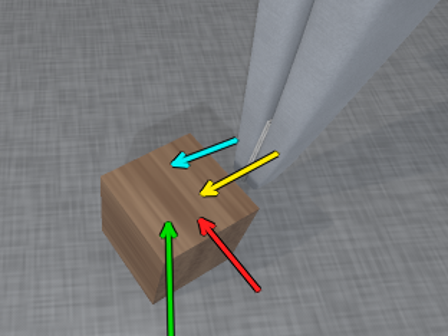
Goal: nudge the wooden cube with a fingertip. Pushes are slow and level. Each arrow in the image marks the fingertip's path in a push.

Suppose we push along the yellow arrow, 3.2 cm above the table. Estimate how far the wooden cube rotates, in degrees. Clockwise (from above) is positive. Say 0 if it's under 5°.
0
